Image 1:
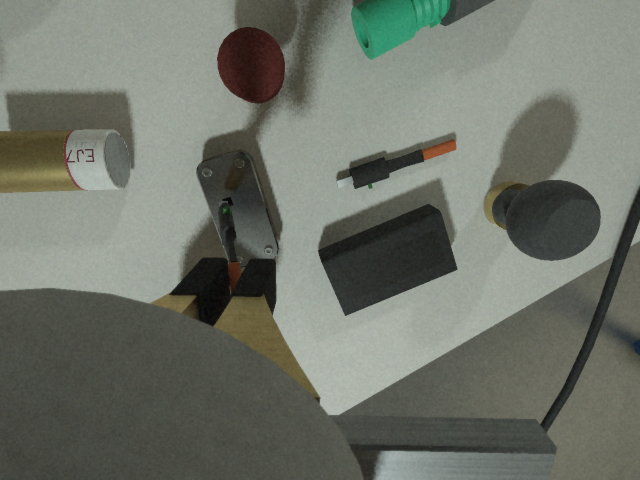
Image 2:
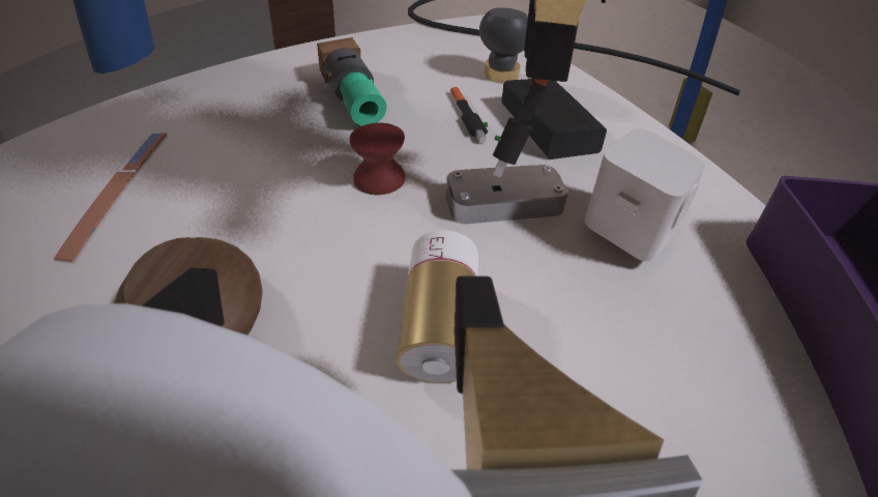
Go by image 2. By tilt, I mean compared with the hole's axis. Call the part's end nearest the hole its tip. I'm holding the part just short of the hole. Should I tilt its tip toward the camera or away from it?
Away from the camera.
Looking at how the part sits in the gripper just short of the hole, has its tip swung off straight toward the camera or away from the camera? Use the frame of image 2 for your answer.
Its tip has swung 13° toward the camera.
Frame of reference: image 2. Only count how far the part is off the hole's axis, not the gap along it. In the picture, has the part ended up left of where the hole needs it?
Yes
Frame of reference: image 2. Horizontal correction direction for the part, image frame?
right
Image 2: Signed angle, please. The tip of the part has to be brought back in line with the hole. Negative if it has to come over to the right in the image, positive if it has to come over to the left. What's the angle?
-16°
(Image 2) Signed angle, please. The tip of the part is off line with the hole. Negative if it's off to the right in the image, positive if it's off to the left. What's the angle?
16°
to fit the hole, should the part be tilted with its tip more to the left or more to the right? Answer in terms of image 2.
right
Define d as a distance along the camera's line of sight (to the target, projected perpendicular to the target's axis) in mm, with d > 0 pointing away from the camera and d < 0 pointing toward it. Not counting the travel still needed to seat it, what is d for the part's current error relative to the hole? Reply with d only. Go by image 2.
-1
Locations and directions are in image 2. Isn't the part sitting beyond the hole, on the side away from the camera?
No
